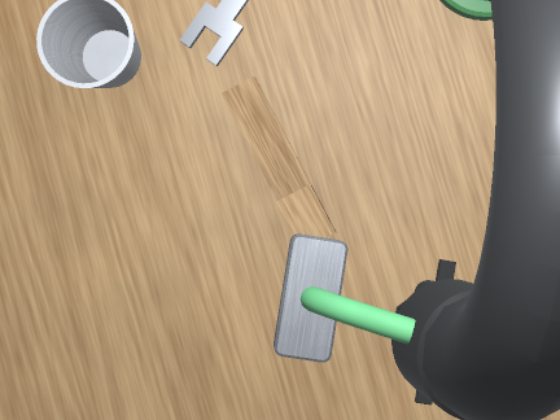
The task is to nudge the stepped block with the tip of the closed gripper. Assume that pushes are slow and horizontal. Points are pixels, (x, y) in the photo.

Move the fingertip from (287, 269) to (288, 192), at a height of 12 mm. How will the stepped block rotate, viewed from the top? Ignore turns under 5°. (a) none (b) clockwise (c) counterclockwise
c
